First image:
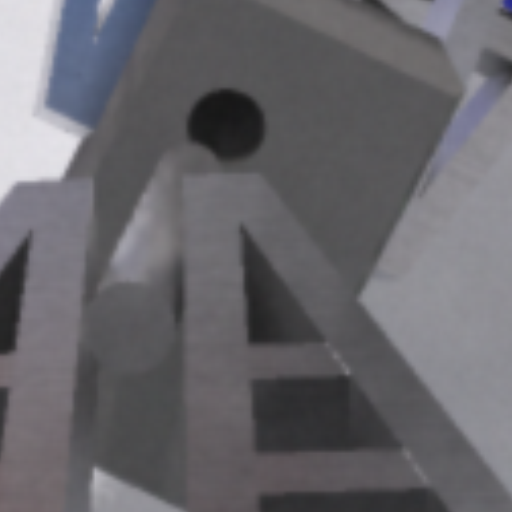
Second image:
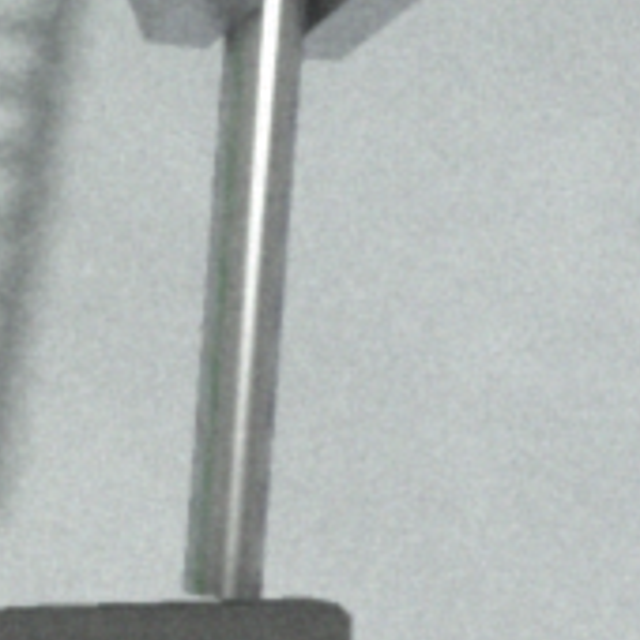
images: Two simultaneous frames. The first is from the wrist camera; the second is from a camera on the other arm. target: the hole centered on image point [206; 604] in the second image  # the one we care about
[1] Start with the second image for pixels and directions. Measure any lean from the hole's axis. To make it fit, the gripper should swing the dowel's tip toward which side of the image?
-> Right
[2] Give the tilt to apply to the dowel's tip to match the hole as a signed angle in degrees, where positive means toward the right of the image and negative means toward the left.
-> +6°
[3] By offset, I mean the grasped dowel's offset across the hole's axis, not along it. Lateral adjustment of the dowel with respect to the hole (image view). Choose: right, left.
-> Left
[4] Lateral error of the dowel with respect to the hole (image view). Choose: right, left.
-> Right
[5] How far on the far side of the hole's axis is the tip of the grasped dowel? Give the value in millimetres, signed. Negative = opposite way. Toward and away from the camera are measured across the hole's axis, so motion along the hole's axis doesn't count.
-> 4
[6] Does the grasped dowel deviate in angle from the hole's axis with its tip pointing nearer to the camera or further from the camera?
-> Further
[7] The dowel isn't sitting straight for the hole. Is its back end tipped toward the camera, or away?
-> Toward
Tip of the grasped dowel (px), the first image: [189, 175]
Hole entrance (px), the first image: [226, 127]
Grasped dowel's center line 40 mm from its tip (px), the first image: [131, 322]
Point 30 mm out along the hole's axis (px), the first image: [236, 280]
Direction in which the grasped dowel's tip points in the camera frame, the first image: [0.08, 0.03, 1.00]
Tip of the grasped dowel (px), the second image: [221, 595]
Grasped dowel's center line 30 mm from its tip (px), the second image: [263, 40]
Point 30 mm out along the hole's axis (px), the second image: [187, 38]
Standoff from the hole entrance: 0 mm
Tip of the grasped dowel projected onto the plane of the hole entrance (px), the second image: [222, 603]
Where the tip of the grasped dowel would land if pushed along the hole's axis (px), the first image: [189, 173]
